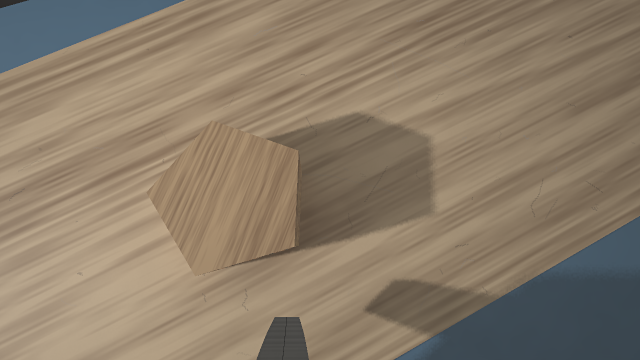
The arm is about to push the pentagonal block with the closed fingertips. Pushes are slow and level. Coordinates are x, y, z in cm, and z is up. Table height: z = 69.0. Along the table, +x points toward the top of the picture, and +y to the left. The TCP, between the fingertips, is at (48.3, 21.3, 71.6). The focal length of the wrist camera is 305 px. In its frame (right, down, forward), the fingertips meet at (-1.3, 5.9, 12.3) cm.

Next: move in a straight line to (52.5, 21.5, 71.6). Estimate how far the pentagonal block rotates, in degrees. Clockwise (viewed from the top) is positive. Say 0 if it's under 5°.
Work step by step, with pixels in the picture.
The push goes from (287, 326) to (285, 220).
In the picture, it goes mostly up.
The center of mass is at (240, 201).
The push's line passes right of the center of mass.
Pushing up, right of the center of mass, turns it counterclockwise.
Answer: -20

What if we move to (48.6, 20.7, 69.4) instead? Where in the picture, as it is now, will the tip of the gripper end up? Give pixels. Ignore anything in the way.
(305, 306)

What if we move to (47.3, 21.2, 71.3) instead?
(290, 351)
